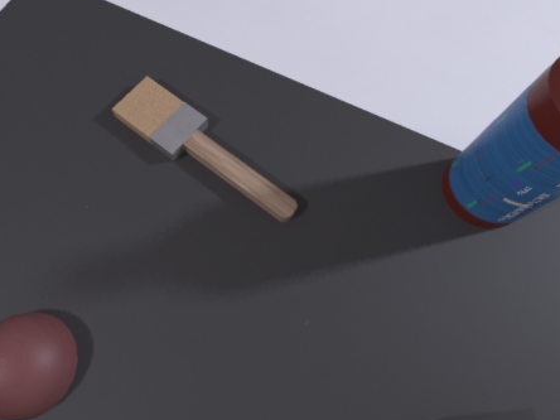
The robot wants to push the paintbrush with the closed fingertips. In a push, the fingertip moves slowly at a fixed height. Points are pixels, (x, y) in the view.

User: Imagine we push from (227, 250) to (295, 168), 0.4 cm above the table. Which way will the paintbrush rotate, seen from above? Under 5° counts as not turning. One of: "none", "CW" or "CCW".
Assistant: CCW
